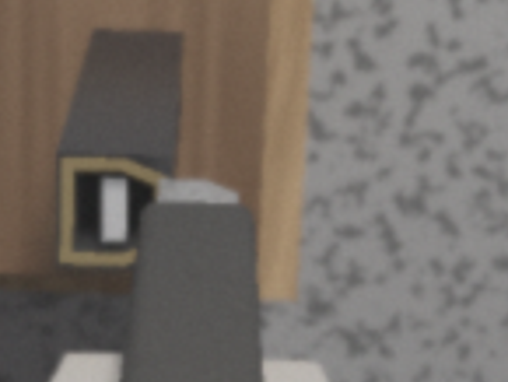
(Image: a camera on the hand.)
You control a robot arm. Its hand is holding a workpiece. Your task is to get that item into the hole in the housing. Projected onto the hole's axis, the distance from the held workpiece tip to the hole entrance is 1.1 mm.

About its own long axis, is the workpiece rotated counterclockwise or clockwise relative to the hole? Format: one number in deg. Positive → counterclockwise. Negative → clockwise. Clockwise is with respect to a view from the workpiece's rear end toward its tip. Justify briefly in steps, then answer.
Across its tip, its midline runs from [159, 217] to [236, 220]
Matched to the hole, that would run from [159, 217] to [236, 220]
So it's rolled about 0°
Final answer: 0

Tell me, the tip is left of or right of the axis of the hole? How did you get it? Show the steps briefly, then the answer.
Tip at [197, 219], hole at [113, 212]
Gap along the axis ≈ 1.1 mm
Pushed straight in, it lands at [197, 215]
Its miss has a component of 83.9 px right
Scale that way ≈ 10.46 px/mm
Offset = 83.9 / 10.46 = 8.0 mm
Final answer: Right
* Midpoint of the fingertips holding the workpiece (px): [191, 381]
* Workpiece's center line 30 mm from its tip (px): [192, 363]
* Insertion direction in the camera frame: [0.02, -0.28, 0.96]
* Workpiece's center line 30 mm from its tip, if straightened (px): [192, 363]
